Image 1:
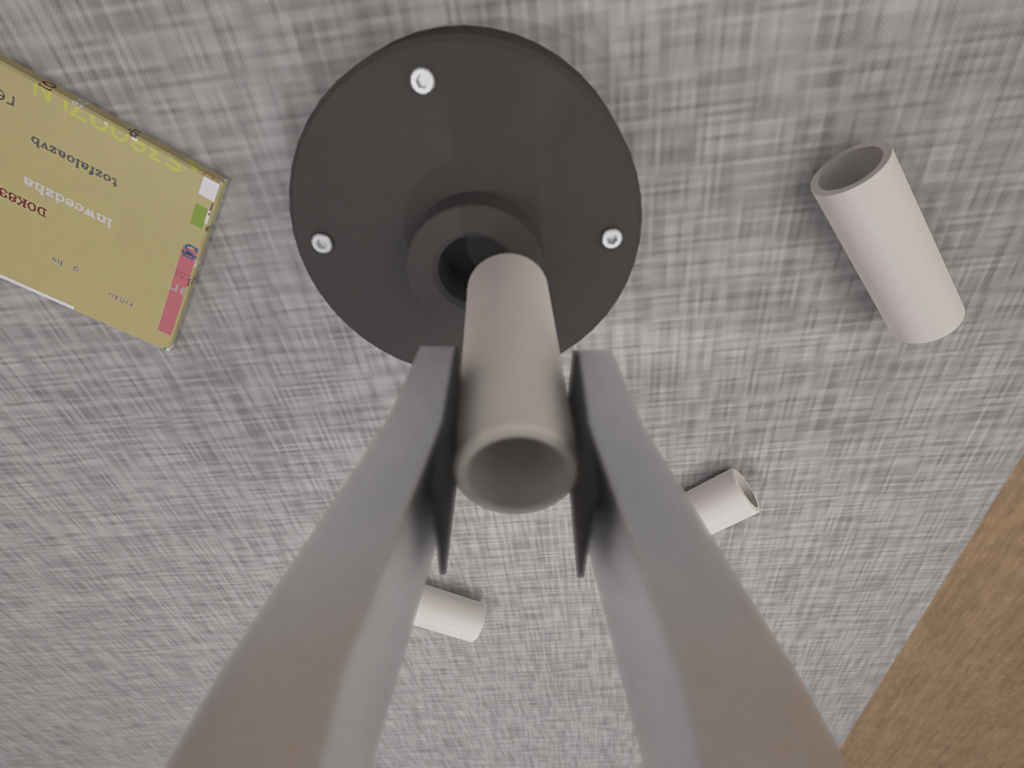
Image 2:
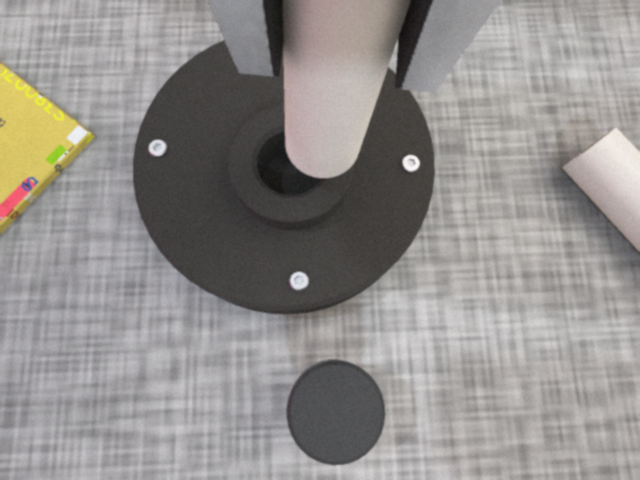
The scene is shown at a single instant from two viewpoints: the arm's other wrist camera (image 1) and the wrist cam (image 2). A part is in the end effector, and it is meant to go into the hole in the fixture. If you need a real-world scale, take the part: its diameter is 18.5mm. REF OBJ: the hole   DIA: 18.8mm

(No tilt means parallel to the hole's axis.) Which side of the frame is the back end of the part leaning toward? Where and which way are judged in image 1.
Right

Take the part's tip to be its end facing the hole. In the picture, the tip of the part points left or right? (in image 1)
left

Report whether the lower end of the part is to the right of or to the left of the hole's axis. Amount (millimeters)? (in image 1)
right, 8.1 mm

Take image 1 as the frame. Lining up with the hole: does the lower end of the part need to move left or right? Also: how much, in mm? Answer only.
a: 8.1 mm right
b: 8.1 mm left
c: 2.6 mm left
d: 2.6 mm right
b

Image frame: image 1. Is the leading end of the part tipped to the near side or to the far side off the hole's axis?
far side

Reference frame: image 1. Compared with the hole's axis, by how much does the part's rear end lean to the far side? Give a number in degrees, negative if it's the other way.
-2

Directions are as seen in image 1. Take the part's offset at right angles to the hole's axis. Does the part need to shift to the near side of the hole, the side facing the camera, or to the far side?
far

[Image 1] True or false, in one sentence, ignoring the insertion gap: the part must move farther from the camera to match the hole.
True, it must move farther from the camera.
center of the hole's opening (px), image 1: [475, 273]
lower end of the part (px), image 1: [507, 291]
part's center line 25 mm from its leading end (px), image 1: [510, 349]
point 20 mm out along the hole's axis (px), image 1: [469, 315]
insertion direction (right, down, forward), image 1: [0.01, -0.61, 0.79]
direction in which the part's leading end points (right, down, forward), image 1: [-0.03, -0.59, 0.81]
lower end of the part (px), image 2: [322, 143]
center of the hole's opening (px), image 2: [291, 160]
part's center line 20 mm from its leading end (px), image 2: [329, 98]
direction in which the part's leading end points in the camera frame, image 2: [-0.06, 0.25, 0.97]
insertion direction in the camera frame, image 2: [-0.02, 0.22, 0.97]
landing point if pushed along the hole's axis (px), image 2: [321, 160]
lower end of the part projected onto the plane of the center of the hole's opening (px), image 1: [508, 270]
